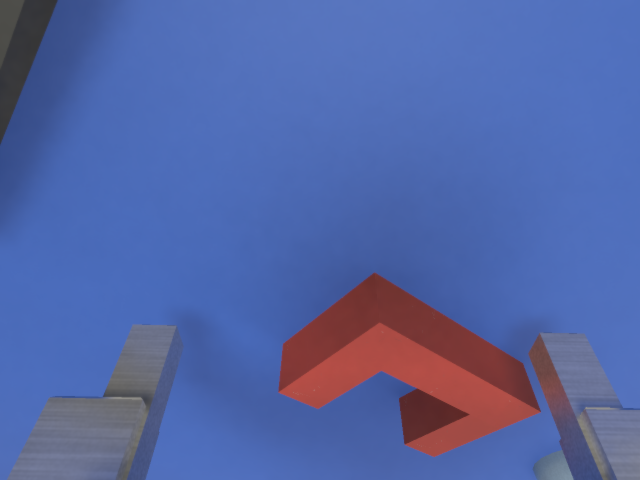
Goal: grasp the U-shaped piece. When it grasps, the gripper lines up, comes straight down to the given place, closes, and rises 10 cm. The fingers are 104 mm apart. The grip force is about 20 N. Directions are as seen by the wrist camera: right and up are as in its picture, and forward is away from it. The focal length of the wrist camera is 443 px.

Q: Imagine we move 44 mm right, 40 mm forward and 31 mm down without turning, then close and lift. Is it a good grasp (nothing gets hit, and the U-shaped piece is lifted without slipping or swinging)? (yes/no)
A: yes

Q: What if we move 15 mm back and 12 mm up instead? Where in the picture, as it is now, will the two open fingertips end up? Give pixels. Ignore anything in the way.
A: (162, 301) and (561, 308)

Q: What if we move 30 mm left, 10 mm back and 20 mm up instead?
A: (58, 269) and (439, 276)

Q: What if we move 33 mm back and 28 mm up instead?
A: (133, 240) and (606, 249)
